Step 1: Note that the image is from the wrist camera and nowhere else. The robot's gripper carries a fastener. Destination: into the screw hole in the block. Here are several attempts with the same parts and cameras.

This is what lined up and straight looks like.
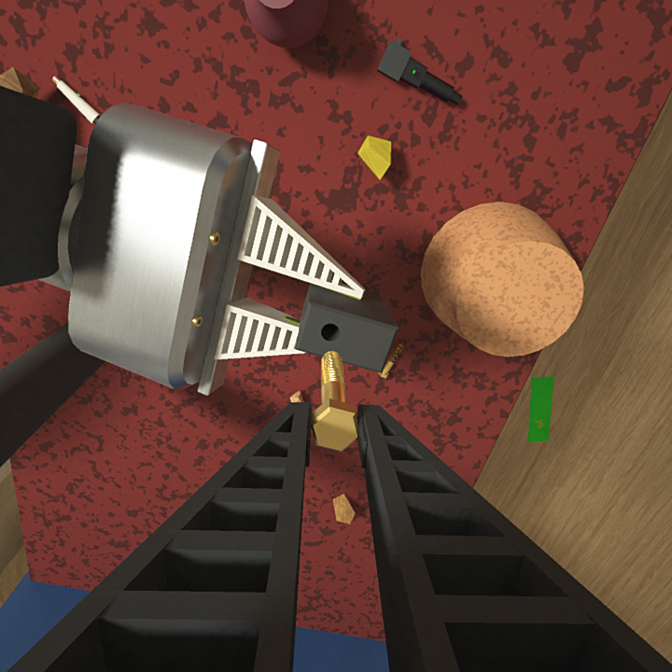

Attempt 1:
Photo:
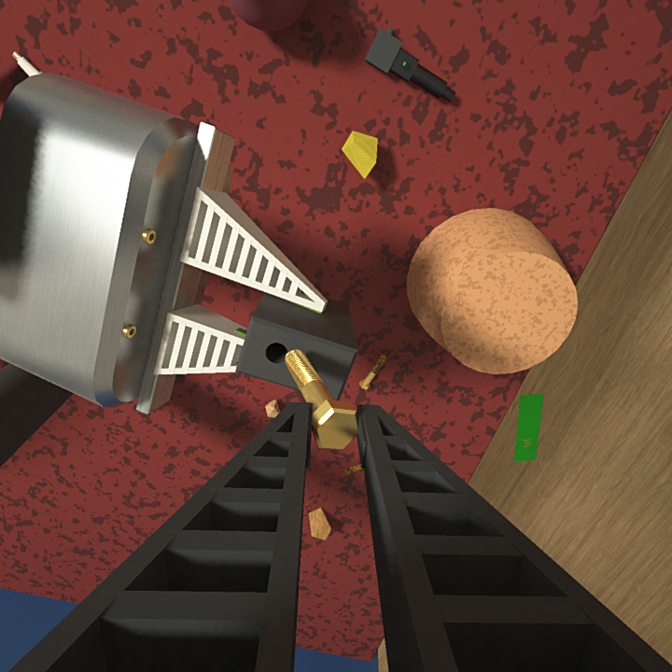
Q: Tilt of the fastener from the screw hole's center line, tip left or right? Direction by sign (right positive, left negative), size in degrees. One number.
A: -16.7
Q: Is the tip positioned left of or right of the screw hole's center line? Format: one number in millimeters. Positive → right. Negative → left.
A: 5.5
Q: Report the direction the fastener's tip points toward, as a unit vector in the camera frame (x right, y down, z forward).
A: [-0.32, -0.33, 0.89]

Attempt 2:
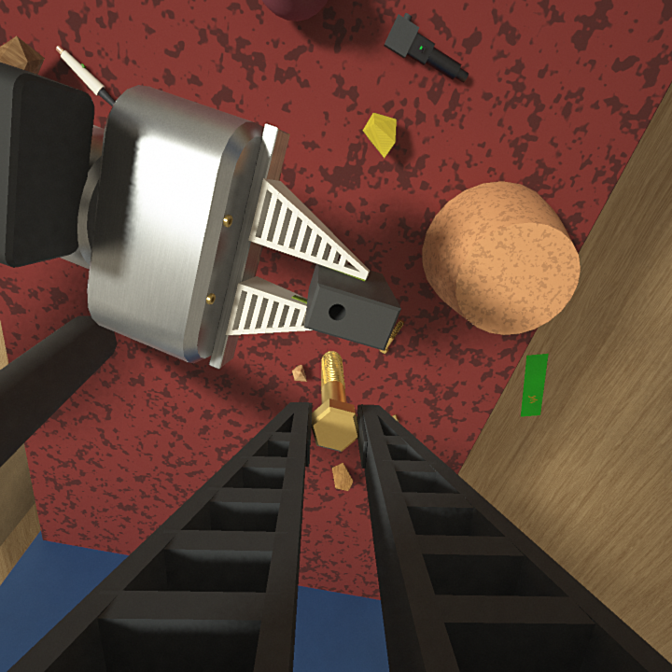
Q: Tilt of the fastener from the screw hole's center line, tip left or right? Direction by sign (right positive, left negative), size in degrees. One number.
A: -0.3
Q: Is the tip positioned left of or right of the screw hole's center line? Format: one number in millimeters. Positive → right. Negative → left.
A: -2.9
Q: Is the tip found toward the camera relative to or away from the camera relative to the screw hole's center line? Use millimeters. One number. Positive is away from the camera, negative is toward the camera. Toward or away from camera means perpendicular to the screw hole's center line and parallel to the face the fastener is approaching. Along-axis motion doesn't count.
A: 1.3
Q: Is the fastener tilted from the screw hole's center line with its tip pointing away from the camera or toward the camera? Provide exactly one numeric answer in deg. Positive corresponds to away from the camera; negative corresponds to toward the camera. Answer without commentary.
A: 3.7
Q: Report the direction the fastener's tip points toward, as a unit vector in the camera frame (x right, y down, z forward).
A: [-0.03, -0.32, 0.95]

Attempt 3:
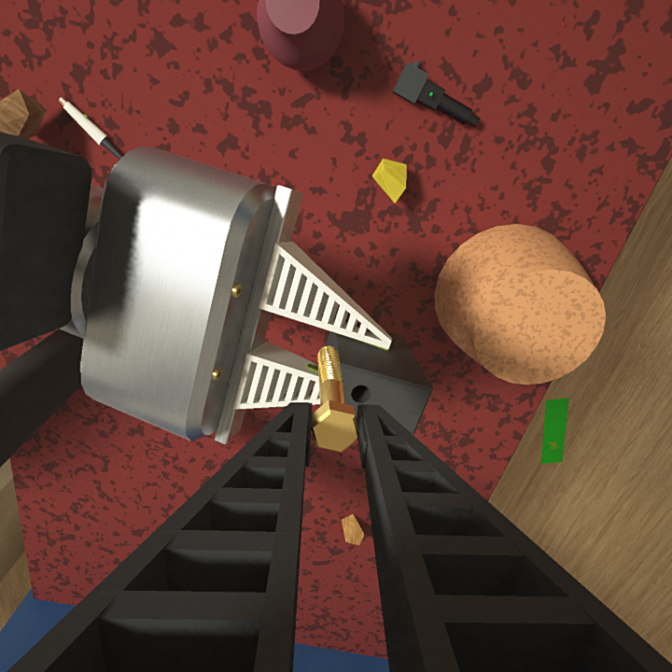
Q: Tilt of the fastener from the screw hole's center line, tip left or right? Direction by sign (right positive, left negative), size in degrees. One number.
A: -1.2
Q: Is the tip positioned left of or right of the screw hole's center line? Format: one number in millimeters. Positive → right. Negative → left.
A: -8.6
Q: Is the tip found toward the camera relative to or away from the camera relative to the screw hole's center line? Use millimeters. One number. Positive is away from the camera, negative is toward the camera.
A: -19.9
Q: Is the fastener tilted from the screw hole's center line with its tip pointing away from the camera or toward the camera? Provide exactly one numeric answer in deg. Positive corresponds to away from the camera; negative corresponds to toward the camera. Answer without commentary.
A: -3.3
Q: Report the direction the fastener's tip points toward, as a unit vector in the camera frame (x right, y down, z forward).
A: [-0.06, -0.37, 0.93]

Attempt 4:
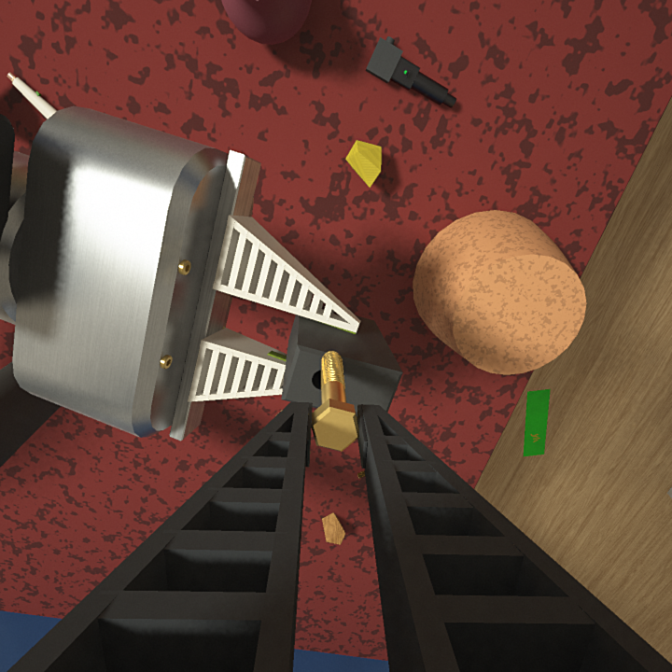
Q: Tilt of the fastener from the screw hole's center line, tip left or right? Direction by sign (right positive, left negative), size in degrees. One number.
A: 2.1
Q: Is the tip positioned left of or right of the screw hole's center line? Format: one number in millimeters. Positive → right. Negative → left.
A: 3.3
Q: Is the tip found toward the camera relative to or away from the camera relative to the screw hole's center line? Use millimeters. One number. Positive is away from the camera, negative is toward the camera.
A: -6.3
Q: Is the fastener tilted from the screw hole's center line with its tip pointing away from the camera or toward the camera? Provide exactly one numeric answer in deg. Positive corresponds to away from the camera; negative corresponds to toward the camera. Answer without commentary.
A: 0.4
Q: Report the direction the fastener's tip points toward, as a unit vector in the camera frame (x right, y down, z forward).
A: [-0.03, -0.32, 0.95]

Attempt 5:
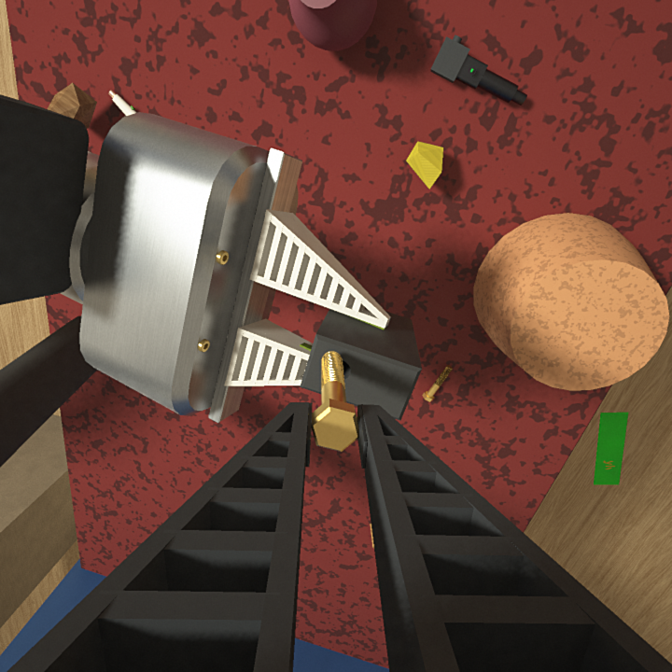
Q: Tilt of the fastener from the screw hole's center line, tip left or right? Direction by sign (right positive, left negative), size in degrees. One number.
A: -8.3
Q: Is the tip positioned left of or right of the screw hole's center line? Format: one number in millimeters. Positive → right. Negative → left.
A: -3.2
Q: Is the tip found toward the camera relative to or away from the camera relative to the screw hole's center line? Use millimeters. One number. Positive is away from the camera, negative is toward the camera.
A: -3.7
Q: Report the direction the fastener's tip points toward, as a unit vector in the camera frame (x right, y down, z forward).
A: [-0.03, -0.32, 0.95]
